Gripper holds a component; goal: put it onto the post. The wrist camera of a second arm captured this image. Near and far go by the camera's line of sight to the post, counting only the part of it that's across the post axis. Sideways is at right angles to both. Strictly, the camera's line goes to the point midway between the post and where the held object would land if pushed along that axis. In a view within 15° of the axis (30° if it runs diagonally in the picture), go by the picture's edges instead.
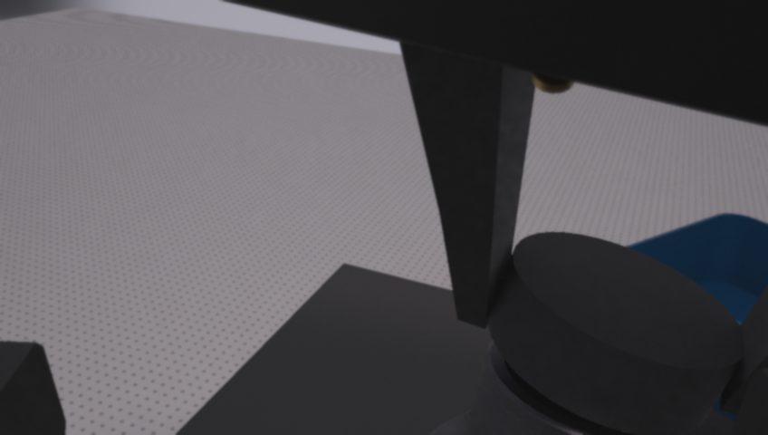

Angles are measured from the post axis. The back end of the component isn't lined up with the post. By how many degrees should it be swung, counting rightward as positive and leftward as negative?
-6°
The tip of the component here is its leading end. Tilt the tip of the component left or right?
Right
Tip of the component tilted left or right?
Left
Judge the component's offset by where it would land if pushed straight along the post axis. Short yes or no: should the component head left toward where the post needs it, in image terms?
Yes
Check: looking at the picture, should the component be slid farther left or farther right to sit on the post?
Farther left
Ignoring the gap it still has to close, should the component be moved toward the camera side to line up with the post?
No
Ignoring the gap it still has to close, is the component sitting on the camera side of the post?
Yes
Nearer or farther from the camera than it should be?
nearer
